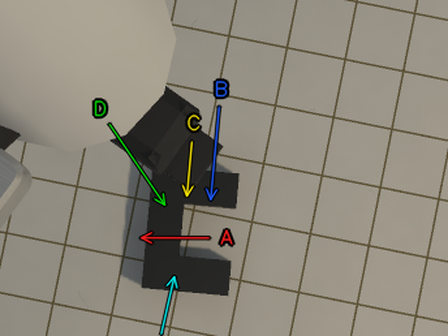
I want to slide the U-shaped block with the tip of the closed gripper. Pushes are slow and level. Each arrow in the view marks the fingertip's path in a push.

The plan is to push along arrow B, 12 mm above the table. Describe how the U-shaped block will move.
It slides, and turns clockwise by about 15° (seen from above).
